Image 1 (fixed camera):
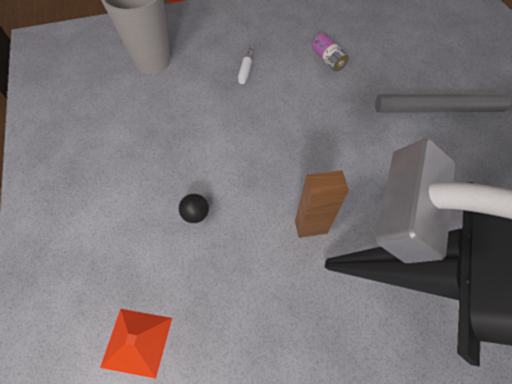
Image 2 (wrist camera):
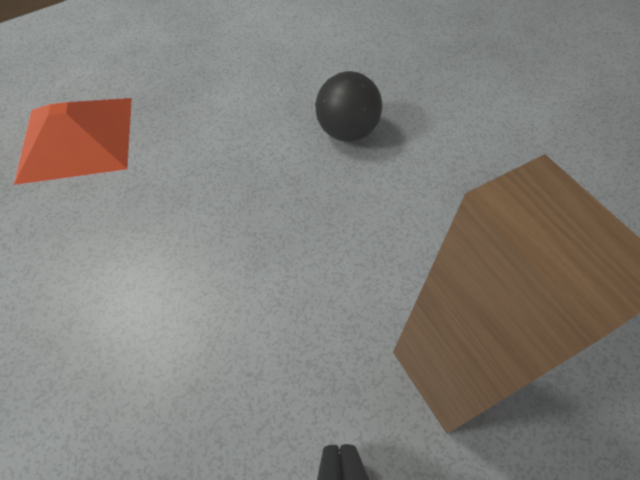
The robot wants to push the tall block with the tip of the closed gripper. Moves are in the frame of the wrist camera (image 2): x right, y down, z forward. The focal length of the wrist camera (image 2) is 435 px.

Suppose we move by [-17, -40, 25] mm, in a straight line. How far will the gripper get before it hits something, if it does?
All the way

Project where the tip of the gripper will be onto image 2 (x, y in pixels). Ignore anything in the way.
[288, 304]

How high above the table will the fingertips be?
8 mm
